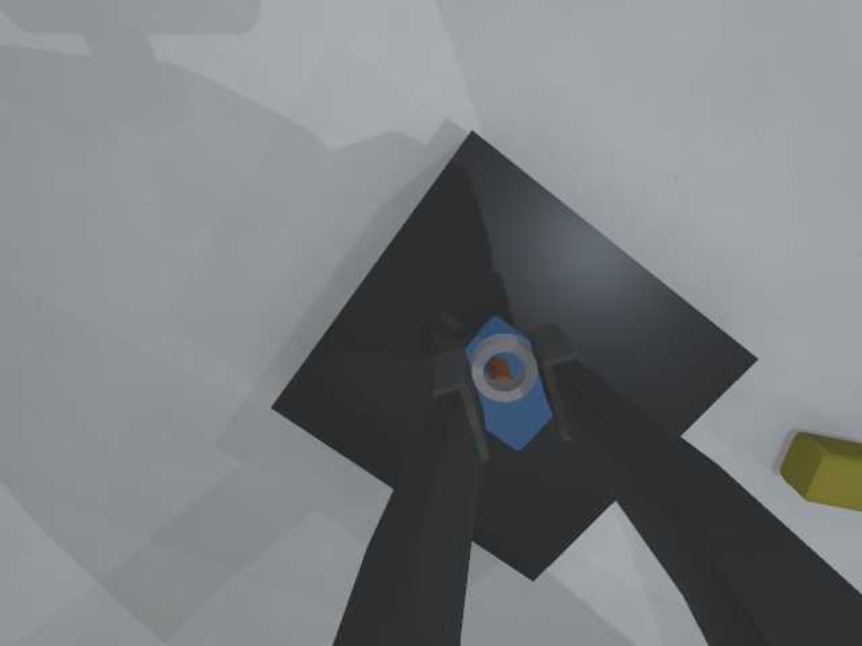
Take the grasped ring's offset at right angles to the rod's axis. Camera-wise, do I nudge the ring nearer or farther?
farther
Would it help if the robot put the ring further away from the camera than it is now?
Yes
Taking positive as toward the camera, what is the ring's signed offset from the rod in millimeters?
+17.3 mm
